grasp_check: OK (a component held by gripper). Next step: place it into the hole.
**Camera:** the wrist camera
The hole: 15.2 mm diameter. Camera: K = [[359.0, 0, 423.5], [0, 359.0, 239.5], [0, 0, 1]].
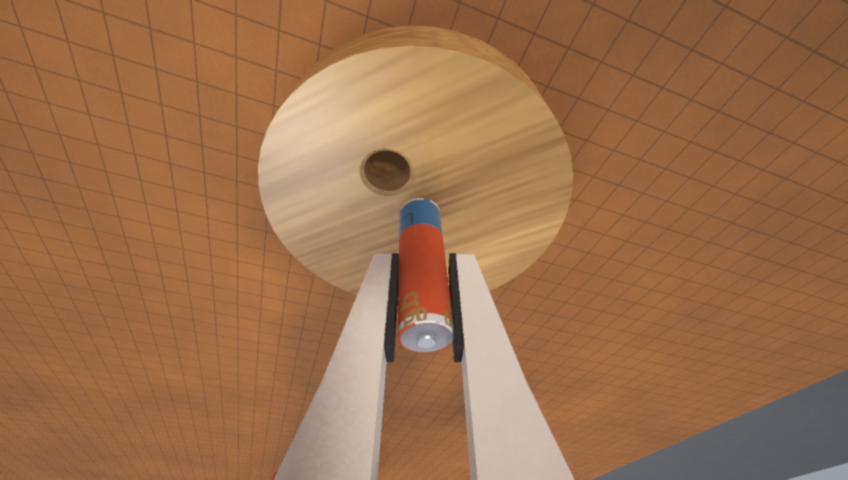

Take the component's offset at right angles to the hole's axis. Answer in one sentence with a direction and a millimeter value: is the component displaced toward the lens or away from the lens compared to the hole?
It is displaced 15.0 mm away from the lens.
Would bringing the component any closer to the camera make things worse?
No
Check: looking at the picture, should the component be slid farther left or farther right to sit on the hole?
Farther left
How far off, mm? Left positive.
-11.9 mm
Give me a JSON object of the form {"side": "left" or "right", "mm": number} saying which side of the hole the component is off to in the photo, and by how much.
{"side": "right", "mm": 11.9}
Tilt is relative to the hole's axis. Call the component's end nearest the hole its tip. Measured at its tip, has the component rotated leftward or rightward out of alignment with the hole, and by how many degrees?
Leftward, 2°
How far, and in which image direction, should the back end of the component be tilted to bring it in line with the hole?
2° to the left
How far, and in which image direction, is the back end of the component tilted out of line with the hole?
2° to the right
